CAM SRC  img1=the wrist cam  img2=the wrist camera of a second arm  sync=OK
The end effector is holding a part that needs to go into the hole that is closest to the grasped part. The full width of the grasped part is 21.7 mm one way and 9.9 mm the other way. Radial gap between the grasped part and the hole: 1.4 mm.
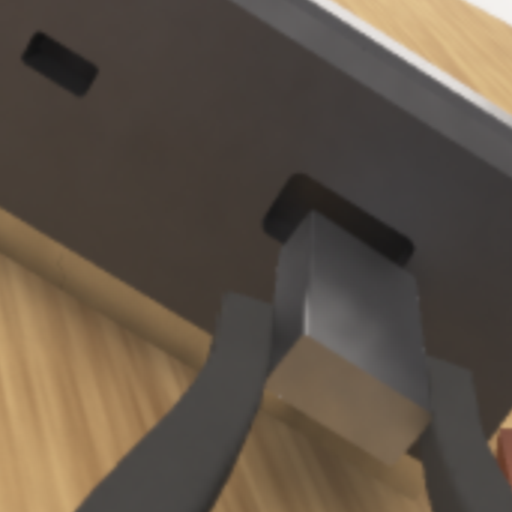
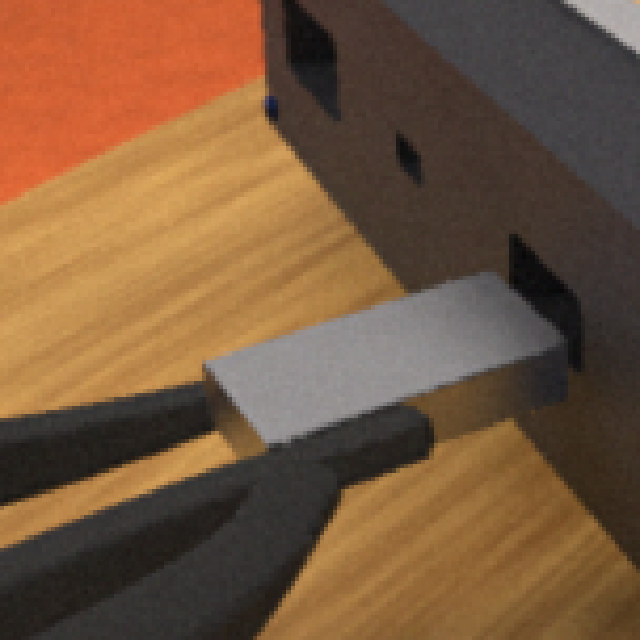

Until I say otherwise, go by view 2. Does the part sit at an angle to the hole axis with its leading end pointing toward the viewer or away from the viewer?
Away
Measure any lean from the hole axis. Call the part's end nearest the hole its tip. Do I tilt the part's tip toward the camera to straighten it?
Yes.
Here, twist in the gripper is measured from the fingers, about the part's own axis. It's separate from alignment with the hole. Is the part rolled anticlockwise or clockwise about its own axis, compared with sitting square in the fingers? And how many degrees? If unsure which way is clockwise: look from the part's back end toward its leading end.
16° clockwise
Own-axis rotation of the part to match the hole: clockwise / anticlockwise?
Anticlockwise
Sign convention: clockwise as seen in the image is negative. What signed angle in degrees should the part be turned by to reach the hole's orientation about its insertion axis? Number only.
4
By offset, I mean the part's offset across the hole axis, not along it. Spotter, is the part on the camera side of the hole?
Yes
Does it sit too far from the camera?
No.
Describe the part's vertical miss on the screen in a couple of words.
Too far down
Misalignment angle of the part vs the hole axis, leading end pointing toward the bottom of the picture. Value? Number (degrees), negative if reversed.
-4
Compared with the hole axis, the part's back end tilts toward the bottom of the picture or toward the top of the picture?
Down
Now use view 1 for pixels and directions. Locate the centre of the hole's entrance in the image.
[337, 236]
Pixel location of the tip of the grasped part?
[348, 266]
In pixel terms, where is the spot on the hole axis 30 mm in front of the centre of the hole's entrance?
[318, 303]
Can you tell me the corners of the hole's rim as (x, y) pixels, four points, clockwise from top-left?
[295, 167], [419, 244], [379, 303], [256, 228]
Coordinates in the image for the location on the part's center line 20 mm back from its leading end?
[348, 321]
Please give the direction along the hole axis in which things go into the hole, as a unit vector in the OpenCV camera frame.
[0.09, -0.30, 0.95]
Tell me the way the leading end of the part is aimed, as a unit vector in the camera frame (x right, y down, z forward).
[0.00, -0.36, 0.93]
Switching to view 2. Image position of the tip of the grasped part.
[527, 333]
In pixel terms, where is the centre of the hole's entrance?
[544, 302]
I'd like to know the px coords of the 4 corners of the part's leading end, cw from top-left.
[488, 267], [569, 341], [568, 401], [489, 325]
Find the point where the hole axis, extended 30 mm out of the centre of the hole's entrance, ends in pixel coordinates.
[343, 351]
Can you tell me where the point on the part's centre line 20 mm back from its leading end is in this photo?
[399, 376]
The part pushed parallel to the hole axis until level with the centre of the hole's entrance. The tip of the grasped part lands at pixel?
[556, 326]
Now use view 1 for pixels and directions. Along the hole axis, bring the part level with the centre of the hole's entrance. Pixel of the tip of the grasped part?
[350, 257]
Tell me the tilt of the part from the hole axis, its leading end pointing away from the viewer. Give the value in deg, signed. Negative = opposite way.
-3
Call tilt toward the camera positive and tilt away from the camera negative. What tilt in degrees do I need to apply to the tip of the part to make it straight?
-3°
